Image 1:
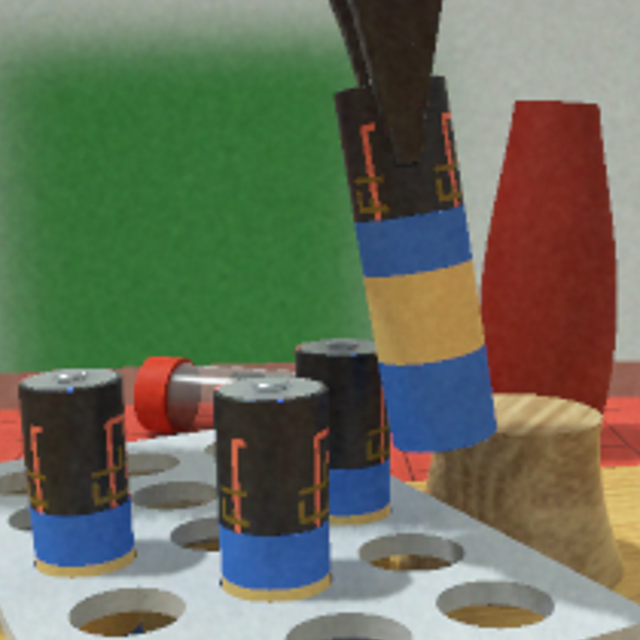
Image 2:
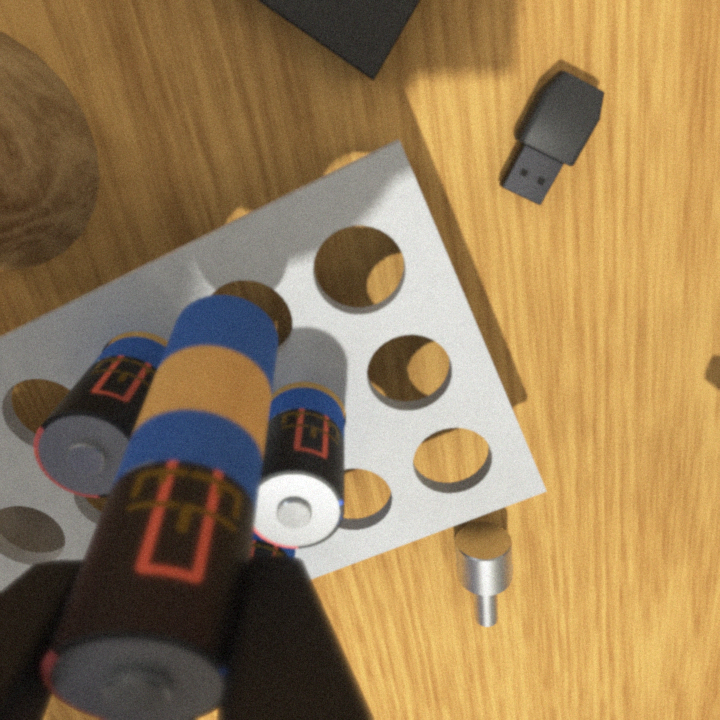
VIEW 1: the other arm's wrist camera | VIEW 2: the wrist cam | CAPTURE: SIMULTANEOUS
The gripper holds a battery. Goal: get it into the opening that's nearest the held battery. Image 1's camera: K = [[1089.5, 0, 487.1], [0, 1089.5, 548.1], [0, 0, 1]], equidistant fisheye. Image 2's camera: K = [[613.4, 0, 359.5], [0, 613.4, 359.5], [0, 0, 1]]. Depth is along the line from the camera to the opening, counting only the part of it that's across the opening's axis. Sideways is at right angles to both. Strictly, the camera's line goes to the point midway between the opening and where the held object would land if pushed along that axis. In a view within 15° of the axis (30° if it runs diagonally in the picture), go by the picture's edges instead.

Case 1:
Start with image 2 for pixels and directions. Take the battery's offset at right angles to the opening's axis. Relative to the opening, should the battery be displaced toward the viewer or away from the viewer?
Away from the viewer

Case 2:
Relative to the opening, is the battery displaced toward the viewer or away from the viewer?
Toward the viewer

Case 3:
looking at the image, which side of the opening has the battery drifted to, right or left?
left

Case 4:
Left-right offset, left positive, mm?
3 mm

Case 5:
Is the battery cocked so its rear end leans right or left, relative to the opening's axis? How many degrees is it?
4.8° right

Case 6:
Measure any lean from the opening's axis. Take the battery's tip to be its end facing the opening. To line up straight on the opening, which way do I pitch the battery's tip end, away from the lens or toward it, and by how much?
Away from the lens, 8.9°

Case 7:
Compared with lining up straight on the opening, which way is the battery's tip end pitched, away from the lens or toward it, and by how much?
Toward the lens, 8.9°
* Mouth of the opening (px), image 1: (411, 551)
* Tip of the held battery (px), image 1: (445, 436)
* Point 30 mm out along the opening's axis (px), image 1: (412, 408)
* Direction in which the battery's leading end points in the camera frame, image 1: [0.14, 0.91, 0.39]
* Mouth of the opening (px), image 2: (247, 322)
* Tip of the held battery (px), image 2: (226, 338)
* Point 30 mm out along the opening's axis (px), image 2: (226, 379)
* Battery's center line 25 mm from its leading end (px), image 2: (206, 419)
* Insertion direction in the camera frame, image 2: [-0.02, -0.44, 0.90]
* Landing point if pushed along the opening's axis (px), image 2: (244, 297)
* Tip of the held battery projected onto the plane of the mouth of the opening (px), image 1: (442, 550)

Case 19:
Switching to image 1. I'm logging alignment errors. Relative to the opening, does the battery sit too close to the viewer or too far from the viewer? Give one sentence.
It sits too far from the viewer.

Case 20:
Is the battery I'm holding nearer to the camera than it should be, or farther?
It's farther than it should be.

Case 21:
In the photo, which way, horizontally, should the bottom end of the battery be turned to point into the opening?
Left
